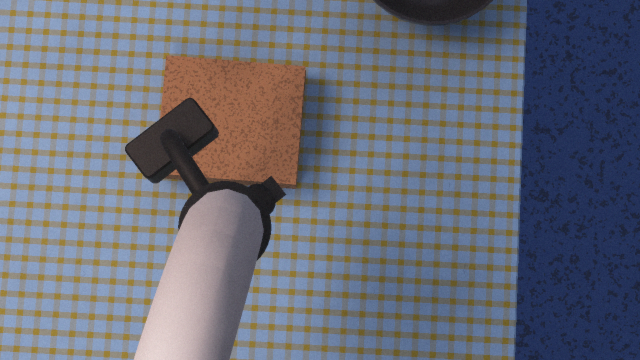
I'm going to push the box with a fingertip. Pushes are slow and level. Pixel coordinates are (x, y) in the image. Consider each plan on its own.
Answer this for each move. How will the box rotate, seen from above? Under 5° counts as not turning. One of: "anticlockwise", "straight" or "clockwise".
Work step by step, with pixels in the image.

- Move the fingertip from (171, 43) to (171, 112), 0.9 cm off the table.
Center of mass: (232, 123)
Looking along the push, its line passes 6.2 cm right of the center of mass.
Pushing on the right turns it counterclockwise.
Answer: anticlockwise

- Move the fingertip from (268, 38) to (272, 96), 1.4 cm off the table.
Center of mass: (232, 123)
Looking along the push, its line passes 4.0 cm left of the center of mass.
Pushing on the left turns it clockwise.
Answer: clockwise

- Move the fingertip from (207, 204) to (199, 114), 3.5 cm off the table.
Center of mass: (232, 123)
Looking along the push, its line passes 3.0 cm left of the center of mass.
Pushing on the left turns it clockwise.
Answer: clockwise
